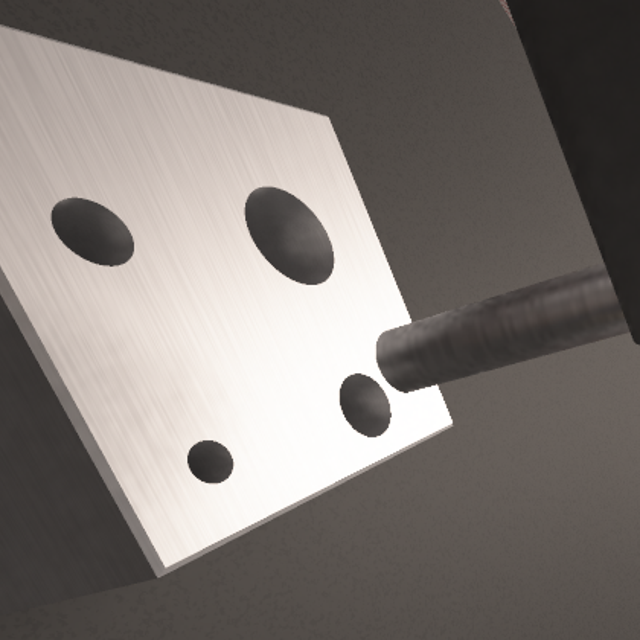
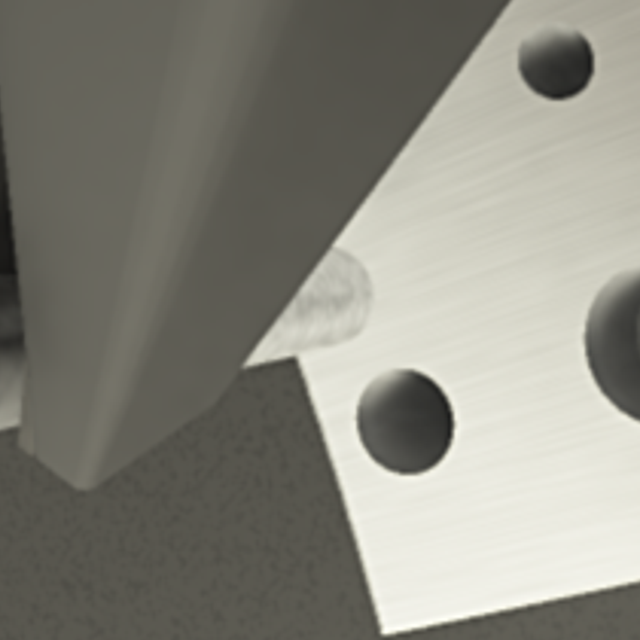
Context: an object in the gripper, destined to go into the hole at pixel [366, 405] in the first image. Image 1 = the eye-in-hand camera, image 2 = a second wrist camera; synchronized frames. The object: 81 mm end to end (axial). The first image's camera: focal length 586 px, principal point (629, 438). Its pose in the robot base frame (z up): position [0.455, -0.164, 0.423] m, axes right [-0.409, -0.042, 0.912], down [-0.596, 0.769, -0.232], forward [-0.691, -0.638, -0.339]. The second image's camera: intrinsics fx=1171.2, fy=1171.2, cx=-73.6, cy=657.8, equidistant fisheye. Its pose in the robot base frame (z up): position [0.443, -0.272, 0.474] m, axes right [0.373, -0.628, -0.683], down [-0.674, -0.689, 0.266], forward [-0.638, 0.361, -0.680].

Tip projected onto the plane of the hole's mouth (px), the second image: (404, 294)

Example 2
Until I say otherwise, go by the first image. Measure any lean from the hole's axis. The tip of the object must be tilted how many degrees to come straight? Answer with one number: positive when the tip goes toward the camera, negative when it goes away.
-2°

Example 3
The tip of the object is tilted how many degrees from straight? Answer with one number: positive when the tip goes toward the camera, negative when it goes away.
+2°
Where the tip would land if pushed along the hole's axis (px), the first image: (297, 397)
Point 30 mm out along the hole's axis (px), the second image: (301, 451)

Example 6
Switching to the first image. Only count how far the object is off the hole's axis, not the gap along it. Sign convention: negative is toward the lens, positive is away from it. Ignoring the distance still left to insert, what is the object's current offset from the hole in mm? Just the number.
-15

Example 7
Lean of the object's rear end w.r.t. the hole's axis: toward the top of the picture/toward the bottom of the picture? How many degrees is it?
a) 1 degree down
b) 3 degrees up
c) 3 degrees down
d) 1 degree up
c

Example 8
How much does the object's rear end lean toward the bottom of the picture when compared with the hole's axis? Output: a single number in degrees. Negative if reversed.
3
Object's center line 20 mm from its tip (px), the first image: (503, 331)
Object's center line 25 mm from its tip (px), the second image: (209, 314)
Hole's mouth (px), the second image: (404, 422)
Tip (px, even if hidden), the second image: (331, 295)
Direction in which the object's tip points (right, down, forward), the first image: [-0.94, 0.20, 0.29]
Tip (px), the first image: (395, 362)

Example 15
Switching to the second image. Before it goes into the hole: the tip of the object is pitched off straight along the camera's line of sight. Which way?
Toward the lens

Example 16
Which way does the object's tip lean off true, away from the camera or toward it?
Toward
